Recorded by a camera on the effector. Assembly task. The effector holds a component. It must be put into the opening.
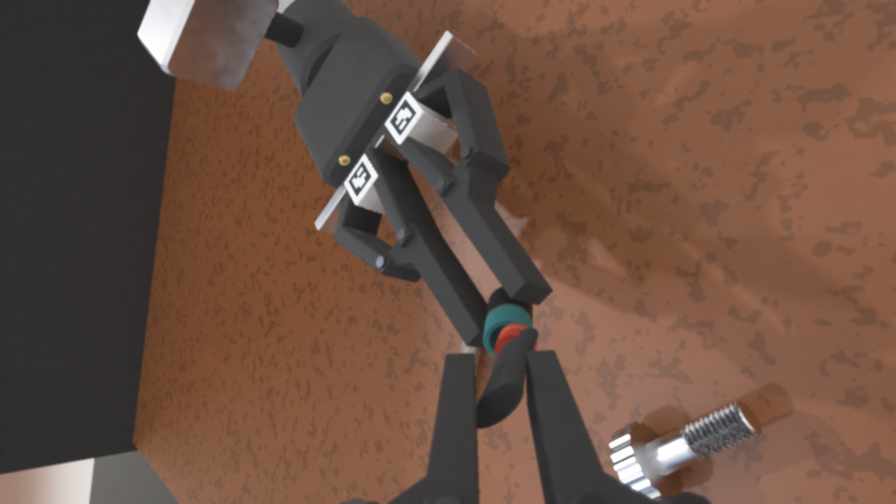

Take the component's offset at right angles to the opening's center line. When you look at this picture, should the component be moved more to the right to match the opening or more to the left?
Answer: left

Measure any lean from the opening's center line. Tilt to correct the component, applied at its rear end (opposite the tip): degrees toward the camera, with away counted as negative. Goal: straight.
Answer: -5.9°

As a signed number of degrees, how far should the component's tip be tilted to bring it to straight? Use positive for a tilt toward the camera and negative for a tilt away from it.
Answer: +5.9°

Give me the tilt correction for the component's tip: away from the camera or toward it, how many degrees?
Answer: Toward the camera, 5.9°

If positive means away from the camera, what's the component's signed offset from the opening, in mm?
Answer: -4 mm

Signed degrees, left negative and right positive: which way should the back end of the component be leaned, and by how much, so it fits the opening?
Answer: +7.8°

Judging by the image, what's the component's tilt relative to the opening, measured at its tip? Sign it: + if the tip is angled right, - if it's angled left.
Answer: 7.8°

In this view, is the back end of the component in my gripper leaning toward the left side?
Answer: Yes
